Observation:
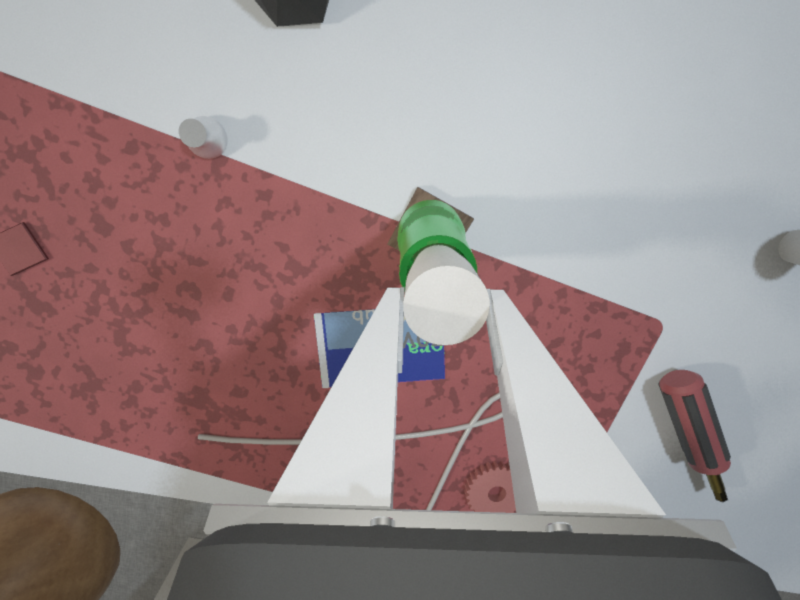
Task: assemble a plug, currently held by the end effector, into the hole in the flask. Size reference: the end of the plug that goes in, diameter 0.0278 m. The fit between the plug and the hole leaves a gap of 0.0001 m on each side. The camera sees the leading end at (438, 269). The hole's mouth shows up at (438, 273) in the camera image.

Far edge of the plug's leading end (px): (442, 291)
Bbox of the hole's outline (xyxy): [406, 243, 469, 302]
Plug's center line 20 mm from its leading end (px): (441, 284)
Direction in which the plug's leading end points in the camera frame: [0.02, -0.37, 0.93]
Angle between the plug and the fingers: 24°
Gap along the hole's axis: 0.5 mm
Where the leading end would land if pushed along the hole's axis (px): (437, 268)
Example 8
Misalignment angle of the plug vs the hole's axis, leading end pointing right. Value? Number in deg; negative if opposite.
0
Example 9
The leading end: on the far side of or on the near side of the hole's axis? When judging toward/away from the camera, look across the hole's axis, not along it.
Near side
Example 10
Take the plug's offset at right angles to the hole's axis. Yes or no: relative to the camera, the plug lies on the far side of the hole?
No
